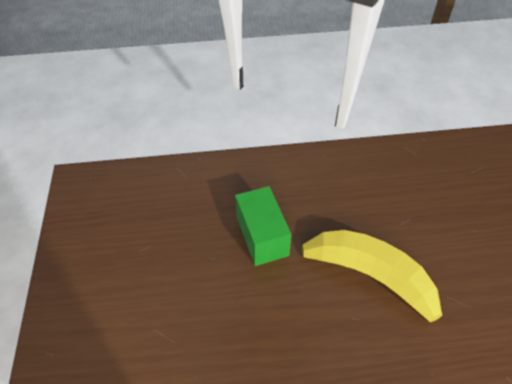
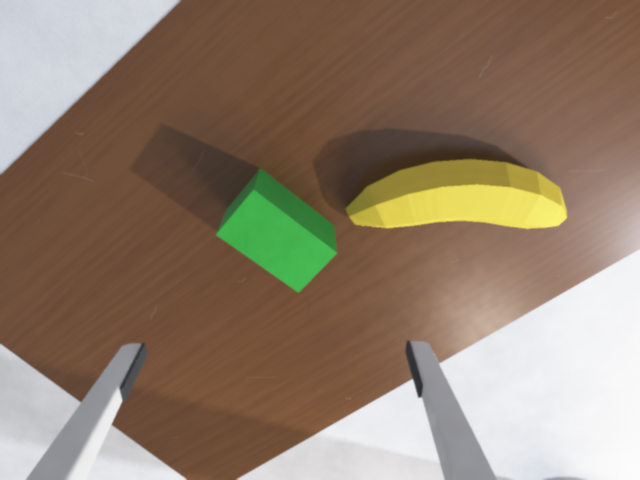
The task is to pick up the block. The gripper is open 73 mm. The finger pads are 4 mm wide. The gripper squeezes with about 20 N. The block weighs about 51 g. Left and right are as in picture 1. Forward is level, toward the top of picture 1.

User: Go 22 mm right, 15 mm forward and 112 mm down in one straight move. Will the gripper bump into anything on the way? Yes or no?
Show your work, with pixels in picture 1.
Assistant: Path of the gripper's tip: (287, 106) to (306, 191)
Height above the table: 140 mm to 28 mm
Nothing is in the way.
Answer: No
